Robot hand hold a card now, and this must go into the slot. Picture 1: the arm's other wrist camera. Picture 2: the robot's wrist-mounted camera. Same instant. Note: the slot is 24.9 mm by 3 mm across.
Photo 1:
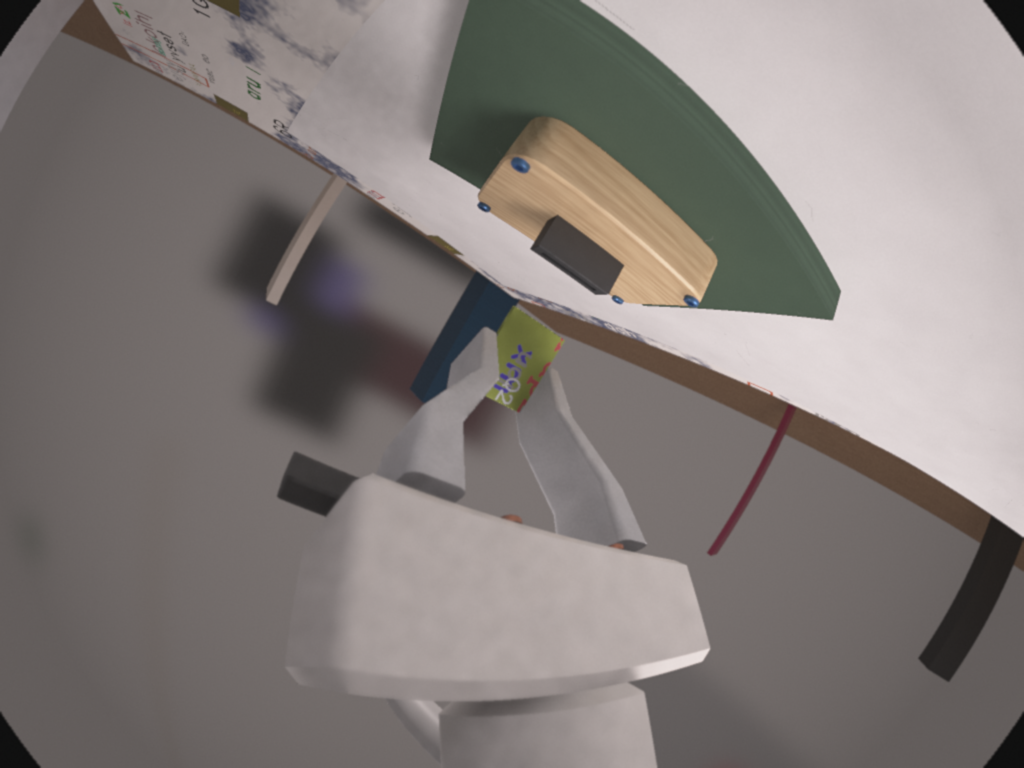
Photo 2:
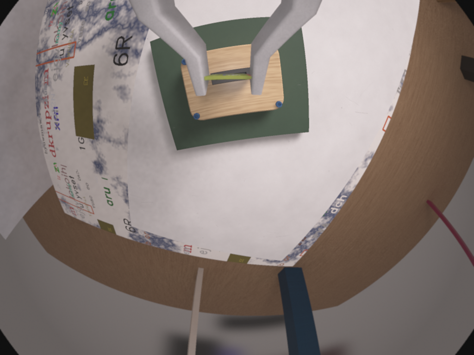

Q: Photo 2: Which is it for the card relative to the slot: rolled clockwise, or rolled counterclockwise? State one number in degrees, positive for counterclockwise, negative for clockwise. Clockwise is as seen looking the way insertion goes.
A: -9

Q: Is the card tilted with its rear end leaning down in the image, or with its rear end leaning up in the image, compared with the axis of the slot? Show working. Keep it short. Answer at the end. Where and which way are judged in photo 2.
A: Leading end at [230, 75]
30 mm back along its center line: [228, 77]
If it were straight, that would be at [228, 74]
The difference has a component of 2.9 px down in the image
At about 1.86 px/mm, that's 2.9 / 1.86 = 1.6 mm
Its rear end leans asin(1.6 / 30) = 3° that way, so its leading end points up in the image
Answer: down
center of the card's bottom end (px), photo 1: [540, 323]
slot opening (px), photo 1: [569, 271]
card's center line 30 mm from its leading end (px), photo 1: [496, 394]
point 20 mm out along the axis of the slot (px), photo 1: [542, 318]
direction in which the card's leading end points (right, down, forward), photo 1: [0.52, -0.85, -0.08]
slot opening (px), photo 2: [230, 75]
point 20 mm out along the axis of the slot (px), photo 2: [230, 75]
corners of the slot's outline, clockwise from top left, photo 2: [215, 76], [246, 71], [246, 75], [215, 80]
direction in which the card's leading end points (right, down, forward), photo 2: [0.00, -0.58, 0.81]
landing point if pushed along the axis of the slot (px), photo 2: [231, 75]
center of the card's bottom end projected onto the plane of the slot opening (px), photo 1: [569, 272]

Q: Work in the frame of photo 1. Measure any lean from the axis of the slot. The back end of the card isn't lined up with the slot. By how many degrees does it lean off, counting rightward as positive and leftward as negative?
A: -2°
